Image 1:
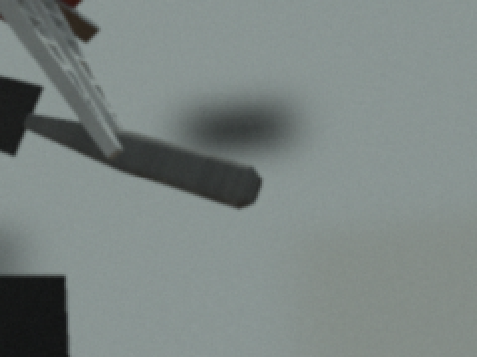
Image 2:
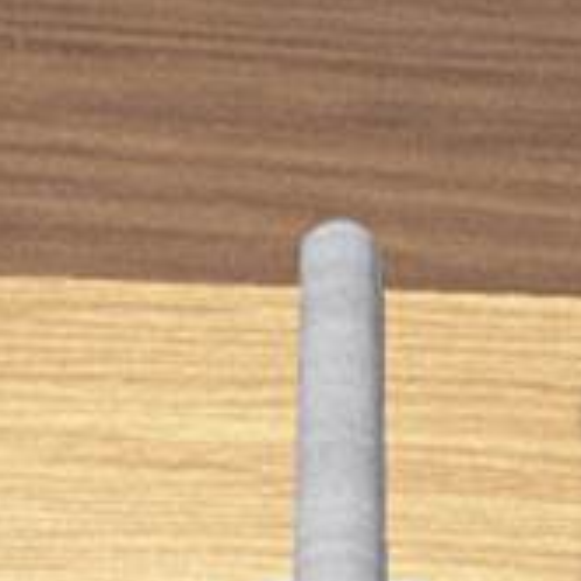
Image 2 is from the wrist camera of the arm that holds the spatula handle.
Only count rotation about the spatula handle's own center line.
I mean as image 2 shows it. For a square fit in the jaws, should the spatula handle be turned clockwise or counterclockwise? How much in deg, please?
6.9° clockwise
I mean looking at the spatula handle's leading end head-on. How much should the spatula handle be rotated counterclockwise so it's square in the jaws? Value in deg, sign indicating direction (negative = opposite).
6.9
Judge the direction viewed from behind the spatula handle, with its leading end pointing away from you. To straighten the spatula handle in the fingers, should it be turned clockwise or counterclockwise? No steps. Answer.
clockwise
